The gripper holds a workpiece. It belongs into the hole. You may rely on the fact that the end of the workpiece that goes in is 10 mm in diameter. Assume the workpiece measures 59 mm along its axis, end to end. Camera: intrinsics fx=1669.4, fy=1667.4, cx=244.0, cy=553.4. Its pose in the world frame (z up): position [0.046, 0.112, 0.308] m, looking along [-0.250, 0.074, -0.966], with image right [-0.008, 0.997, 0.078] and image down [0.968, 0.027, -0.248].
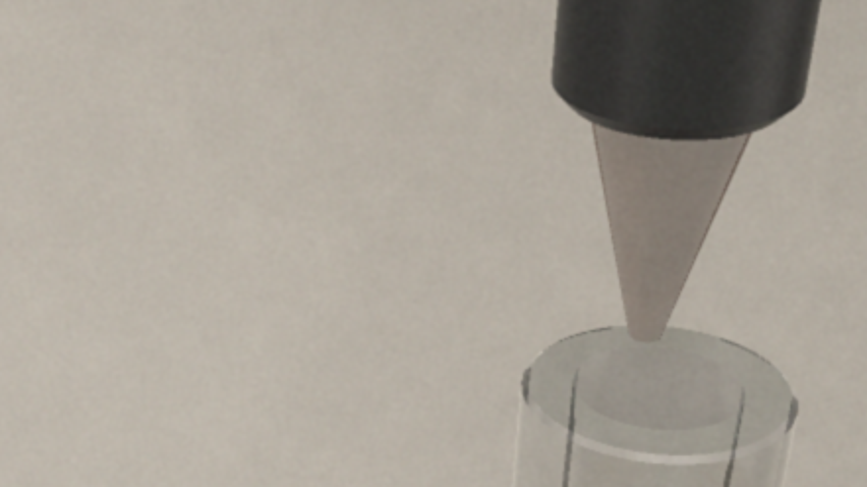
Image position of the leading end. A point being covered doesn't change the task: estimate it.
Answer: (644, 334)
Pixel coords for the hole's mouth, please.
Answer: (658, 386)
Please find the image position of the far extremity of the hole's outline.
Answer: (663, 346)
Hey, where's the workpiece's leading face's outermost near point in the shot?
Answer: (643, 342)
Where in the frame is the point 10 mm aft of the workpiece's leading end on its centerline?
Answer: (663, 186)
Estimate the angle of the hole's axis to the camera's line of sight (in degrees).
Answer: 61
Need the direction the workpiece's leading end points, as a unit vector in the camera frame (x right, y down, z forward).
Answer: [0.03, 0.81, 0.58]
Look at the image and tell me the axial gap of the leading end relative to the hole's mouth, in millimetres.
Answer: 4
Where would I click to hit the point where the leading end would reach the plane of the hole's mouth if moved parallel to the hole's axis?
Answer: (637, 393)
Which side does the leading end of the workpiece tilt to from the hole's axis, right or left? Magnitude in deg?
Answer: 0°
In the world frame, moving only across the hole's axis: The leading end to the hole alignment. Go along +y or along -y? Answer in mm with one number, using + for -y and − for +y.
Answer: -2
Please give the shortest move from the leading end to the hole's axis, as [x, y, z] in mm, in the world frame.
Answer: [-0.7, 1.6, -0.4]
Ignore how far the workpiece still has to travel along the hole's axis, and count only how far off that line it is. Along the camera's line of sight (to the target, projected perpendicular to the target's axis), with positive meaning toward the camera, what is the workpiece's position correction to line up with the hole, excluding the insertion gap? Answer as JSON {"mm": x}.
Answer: {"mm": -1}
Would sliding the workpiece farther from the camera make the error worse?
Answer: No
